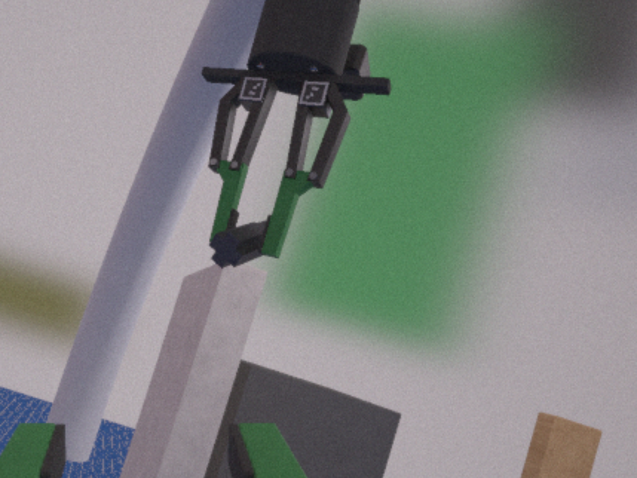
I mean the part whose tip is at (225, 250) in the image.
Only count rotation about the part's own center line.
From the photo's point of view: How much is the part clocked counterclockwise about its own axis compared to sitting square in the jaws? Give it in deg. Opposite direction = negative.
-28.0
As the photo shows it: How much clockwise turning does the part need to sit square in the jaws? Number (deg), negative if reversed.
-28.0
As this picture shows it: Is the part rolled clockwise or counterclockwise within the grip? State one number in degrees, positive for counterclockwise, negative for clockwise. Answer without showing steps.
-28.0
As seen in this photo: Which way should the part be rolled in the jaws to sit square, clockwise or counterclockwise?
Counterclockwise
